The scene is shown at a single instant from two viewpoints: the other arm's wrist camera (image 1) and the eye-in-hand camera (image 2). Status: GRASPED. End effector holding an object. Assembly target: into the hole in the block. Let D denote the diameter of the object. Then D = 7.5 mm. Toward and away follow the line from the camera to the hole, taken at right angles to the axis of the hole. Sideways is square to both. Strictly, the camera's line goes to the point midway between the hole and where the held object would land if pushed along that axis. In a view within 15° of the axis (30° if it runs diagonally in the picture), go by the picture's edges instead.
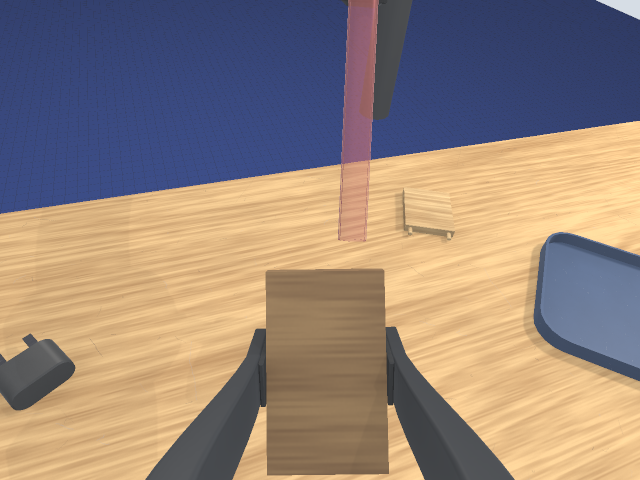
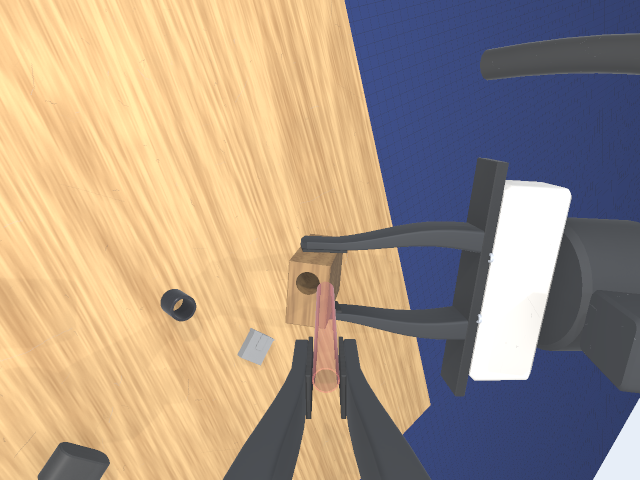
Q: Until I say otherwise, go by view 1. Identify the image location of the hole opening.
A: (346, 268)
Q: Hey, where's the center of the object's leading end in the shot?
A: (351, 240)
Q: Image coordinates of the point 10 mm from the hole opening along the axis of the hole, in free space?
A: (345, 233)
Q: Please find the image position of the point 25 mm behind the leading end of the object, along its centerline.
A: (356, 143)
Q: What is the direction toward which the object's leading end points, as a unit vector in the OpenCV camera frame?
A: [-0.04, 0.99, 0.09]
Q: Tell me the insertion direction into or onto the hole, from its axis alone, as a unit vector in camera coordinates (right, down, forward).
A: [0.01, 1.00, -0.06]
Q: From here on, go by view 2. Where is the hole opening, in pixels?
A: (307, 283)
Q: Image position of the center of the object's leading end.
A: (325, 289)
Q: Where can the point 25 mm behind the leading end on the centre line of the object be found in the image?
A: (325, 311)
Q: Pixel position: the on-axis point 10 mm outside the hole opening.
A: (303, 291)
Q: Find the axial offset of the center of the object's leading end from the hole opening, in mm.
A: 8
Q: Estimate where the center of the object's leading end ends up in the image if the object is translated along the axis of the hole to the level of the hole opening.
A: (328, 283)
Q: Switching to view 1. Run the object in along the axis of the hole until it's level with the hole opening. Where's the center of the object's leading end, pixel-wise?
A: (352, 268)
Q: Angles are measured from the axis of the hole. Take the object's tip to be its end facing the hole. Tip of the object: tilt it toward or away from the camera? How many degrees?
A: Toward, 9°
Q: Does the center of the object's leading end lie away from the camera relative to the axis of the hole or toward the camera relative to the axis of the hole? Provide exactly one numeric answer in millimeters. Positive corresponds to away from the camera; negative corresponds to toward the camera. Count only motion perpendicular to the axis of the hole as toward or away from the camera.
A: -9
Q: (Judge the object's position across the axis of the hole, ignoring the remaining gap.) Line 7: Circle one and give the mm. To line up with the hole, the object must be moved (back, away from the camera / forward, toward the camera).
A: Back, away from the camera, 9 mm
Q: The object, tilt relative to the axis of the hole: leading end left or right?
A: left
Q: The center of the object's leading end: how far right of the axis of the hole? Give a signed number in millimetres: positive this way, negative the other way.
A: 2
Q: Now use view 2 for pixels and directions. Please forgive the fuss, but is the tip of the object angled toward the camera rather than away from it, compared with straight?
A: No
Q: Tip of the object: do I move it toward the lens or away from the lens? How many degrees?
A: Toward the lens, 6°
